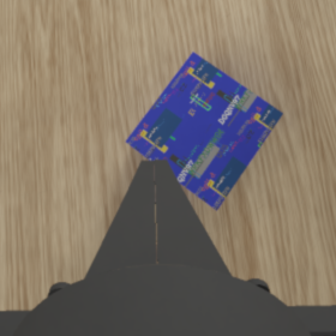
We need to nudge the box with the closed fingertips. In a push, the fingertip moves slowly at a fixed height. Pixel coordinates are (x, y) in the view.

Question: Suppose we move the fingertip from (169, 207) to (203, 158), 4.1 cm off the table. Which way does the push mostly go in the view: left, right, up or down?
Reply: up

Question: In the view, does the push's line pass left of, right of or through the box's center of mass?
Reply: Right of it

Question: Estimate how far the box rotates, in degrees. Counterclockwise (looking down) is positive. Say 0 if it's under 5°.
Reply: 17
